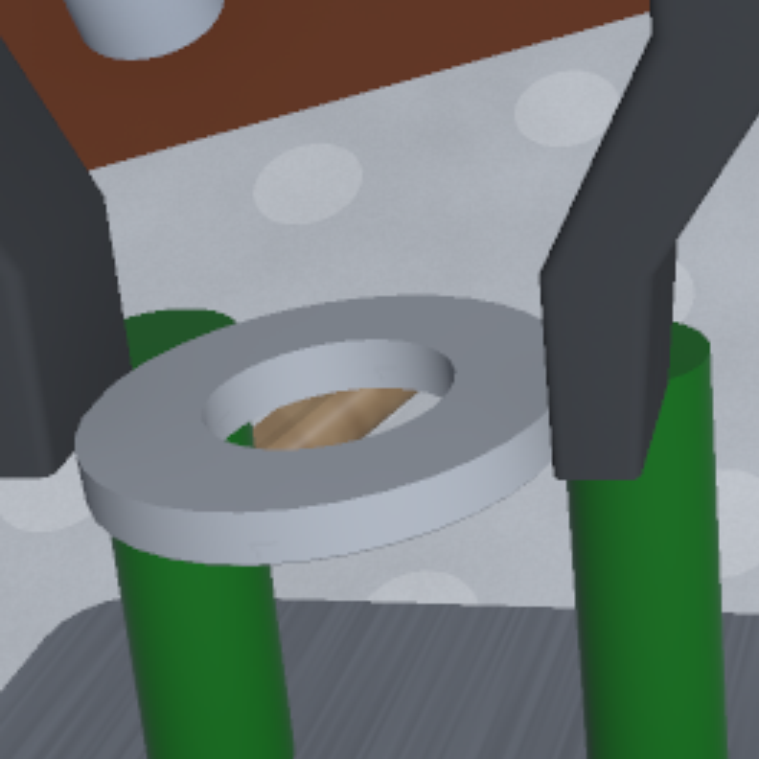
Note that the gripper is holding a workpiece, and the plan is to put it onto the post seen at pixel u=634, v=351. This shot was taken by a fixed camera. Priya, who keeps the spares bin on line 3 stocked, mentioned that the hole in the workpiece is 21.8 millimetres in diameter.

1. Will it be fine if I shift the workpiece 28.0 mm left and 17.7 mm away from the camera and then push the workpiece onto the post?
Not yet. That move goes the wrong way. Swing the workpiece's back end 3 degrees right, pivoting on its leading end. Move the workpiece 28.0 mm right and 17.7 mm away from the camera. Then slide it straight on.
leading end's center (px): x=338, y=441
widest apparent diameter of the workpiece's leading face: 497 px
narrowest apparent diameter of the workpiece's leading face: 207 px
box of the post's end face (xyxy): [557, 319, 710, 385]
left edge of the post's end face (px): x=557, y=359
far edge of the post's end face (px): x=626, y=319
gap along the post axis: 2.6 mm
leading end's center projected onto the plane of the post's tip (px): x=341, y=467
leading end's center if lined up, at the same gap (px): x=632, y=328
